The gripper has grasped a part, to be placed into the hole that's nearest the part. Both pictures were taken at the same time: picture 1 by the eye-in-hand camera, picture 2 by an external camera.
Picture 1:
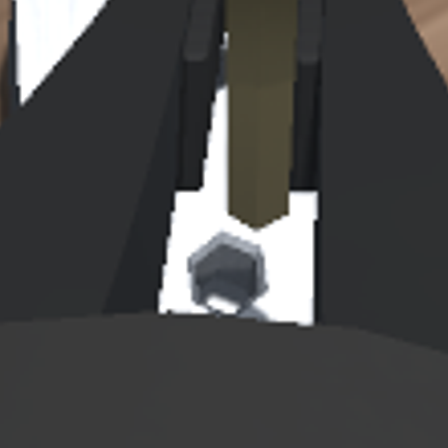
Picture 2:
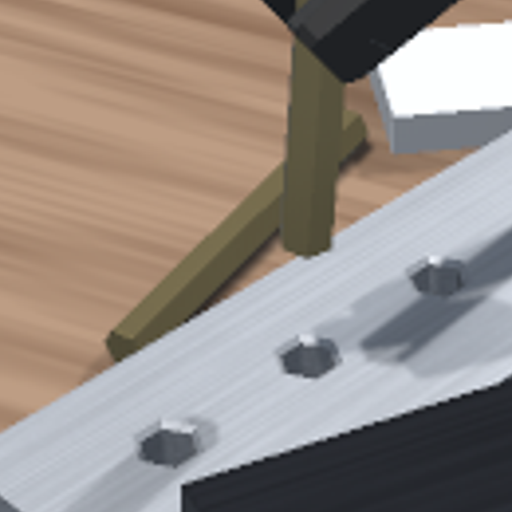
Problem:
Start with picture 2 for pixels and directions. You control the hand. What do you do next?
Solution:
Tilt the part's upper end 3 degrees to the left and 5 degrees away from the viewer, pivoting on its tip. Twist it 12 degrees anticlockwise, as seen from its upper end. Shift the part 1.3 mm toward the viewer. Then slide it straight in.
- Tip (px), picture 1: (258, 197)
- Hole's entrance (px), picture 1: (227, 274)
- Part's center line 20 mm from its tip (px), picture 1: (261, 78)
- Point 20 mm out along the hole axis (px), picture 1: (250, 167)
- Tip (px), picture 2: (305, 242)
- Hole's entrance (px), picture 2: (307, 356)
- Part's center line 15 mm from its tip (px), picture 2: (313, 140)
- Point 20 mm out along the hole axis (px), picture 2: (307, 218)
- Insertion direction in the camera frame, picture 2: [0.00, 0.78, 0.63]
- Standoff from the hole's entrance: 15.7 mm
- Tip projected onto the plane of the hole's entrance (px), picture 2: (305, 349)
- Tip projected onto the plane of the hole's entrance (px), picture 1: (239, 280)
